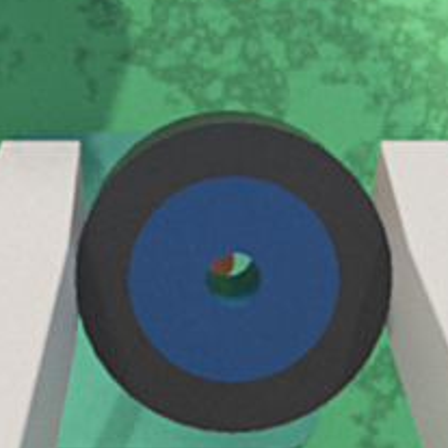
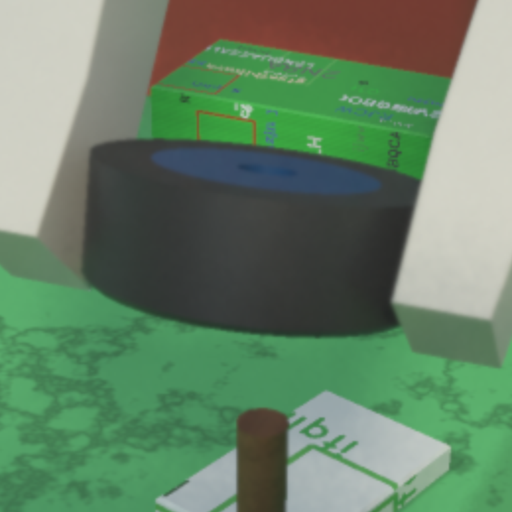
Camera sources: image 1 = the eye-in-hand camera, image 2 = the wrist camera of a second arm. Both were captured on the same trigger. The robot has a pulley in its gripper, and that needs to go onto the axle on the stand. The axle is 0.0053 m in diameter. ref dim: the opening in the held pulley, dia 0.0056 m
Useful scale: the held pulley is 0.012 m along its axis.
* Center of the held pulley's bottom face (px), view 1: [227, 251]
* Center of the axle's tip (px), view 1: [214, 259]
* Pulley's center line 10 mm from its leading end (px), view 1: [232, 275]
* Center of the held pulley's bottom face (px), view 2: [254, 291]
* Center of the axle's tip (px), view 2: [262, 422]
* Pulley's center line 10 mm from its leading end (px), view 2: [265, 187]
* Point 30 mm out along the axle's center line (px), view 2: [267, 143]
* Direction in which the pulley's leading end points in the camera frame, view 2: [-0.14, 0.95, 0.29]
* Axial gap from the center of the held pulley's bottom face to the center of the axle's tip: 15 mm
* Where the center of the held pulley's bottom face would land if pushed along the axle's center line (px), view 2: [252, 424]
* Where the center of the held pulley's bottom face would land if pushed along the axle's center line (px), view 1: [220, 253]
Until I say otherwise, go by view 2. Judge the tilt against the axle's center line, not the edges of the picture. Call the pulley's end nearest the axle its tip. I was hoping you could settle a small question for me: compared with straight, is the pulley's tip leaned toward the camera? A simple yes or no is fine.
Yes
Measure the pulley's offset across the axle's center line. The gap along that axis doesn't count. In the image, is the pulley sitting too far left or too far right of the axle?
Left
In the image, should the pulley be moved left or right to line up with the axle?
Right
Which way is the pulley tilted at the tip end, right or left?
Left
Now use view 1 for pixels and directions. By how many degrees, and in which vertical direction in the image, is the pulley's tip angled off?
15° up
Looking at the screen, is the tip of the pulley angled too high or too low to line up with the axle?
Too high
